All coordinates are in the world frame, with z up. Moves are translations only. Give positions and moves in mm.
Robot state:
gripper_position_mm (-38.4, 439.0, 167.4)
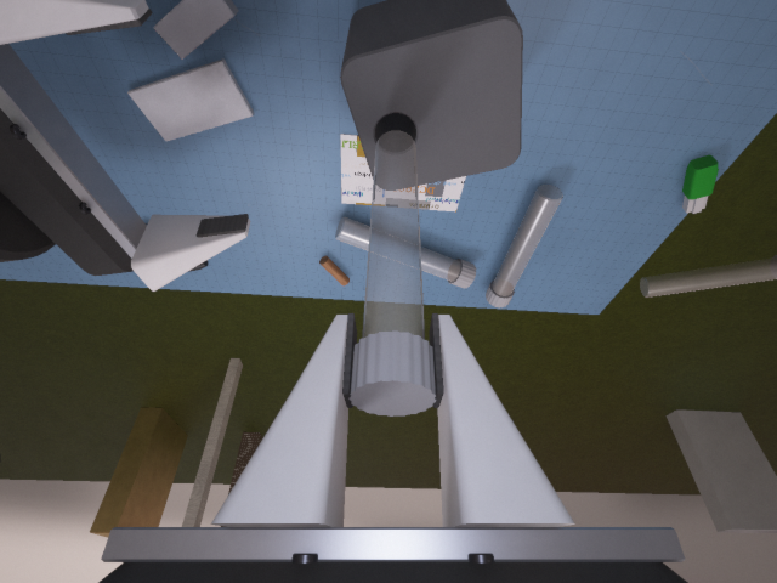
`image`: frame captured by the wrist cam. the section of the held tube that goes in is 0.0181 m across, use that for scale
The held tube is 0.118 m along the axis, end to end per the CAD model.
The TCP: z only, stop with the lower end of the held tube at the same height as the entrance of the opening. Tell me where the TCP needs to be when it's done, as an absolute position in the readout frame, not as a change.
(-38.4, 439.0, 154.6)

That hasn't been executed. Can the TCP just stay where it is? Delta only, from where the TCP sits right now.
(0.0, 0.0, 0.0)
